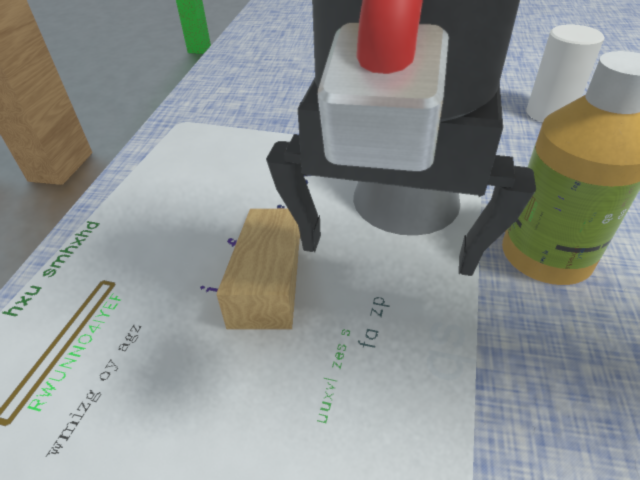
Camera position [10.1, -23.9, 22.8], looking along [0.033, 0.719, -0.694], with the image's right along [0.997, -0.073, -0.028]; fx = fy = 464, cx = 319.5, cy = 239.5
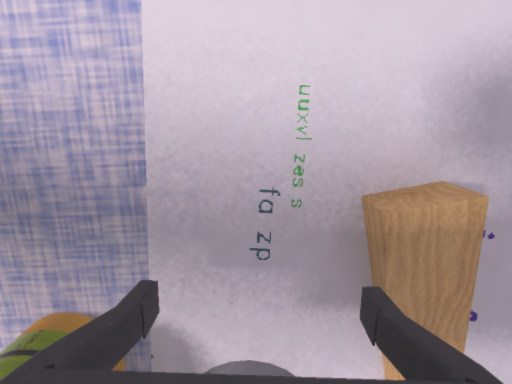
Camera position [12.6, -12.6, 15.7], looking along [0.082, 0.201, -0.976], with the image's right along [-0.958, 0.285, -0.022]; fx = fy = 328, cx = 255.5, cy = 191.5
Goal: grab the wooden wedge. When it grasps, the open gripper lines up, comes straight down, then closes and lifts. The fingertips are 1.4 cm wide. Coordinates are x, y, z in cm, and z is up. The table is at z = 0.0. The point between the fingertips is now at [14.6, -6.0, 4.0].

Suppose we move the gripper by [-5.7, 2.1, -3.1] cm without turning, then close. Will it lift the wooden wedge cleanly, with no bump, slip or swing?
Yes.
